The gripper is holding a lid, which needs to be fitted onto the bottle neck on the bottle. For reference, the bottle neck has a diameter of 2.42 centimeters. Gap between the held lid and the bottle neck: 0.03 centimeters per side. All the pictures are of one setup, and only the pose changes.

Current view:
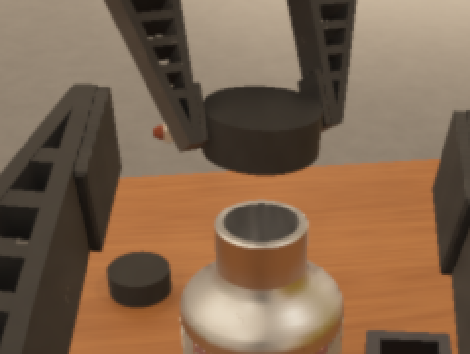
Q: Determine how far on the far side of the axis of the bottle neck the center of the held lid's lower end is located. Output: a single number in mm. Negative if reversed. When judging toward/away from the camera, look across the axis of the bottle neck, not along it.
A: 3

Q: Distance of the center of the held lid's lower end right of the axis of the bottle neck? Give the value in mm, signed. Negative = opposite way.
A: 0

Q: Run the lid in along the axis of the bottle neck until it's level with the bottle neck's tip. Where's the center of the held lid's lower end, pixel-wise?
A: (260, 215)

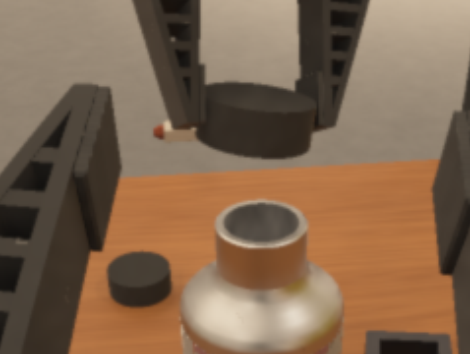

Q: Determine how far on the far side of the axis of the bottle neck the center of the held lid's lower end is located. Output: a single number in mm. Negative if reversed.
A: 7

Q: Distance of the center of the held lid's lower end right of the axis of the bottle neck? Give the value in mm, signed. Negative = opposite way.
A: -2

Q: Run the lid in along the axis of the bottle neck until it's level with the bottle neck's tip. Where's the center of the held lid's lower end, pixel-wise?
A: (253, 207)

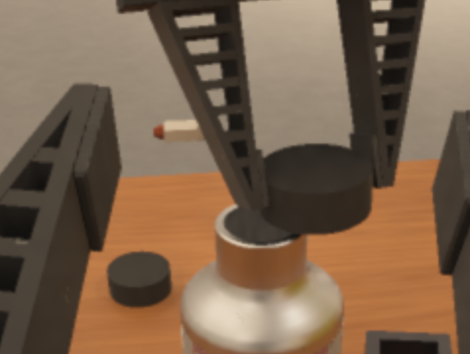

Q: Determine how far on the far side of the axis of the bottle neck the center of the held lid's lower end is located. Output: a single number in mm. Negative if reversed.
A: 5

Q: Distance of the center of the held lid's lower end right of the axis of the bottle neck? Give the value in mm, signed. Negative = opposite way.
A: 14

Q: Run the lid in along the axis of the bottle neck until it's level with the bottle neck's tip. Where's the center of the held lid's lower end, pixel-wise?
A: (315, 212)

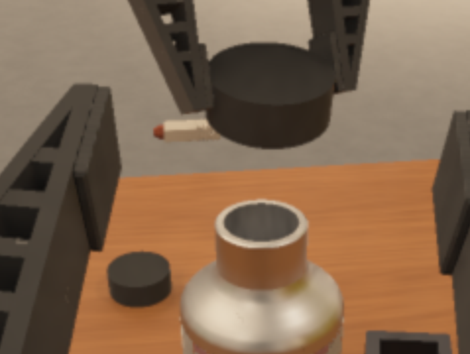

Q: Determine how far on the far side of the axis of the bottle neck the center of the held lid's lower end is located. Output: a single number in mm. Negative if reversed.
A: -4

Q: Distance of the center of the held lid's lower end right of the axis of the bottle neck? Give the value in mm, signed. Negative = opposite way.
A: 2

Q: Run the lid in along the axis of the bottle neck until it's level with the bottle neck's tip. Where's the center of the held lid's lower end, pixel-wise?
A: (267, 229)

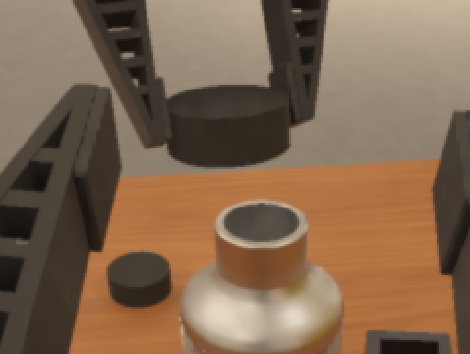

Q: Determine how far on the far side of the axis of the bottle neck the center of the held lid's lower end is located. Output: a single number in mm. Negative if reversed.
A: -4

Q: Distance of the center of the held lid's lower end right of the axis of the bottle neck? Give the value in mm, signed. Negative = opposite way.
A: -8

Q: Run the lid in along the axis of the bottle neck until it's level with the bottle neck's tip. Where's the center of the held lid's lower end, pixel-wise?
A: (231, 230)

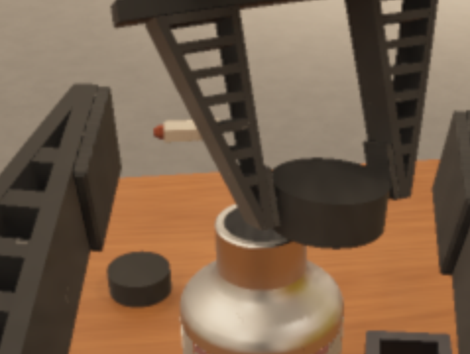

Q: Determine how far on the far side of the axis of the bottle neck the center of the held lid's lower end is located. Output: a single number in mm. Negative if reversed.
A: -5

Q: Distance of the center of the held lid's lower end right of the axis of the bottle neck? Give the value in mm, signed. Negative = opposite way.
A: 17

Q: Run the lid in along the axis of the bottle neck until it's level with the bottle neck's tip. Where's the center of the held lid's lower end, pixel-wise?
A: (325, 232)

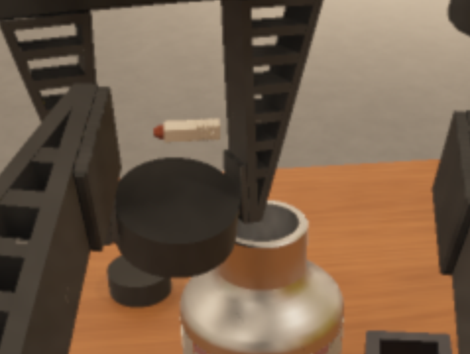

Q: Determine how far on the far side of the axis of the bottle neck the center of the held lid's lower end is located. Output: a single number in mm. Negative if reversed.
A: -12

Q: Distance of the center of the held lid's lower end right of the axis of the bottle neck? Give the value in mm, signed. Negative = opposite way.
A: -22

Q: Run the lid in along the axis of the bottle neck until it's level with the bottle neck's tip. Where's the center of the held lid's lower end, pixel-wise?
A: (176, 249)

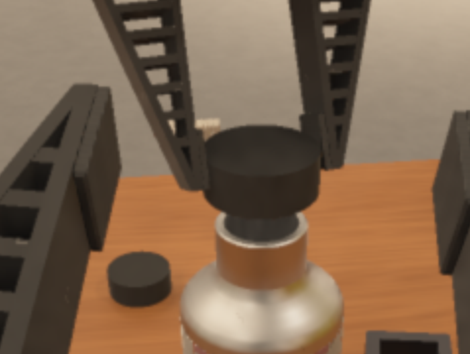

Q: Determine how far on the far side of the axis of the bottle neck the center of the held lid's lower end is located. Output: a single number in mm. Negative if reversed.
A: 0

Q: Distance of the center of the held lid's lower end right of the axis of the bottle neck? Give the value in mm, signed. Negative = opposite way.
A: 0

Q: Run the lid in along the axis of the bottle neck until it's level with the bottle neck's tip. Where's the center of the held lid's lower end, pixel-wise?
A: (261, 221)
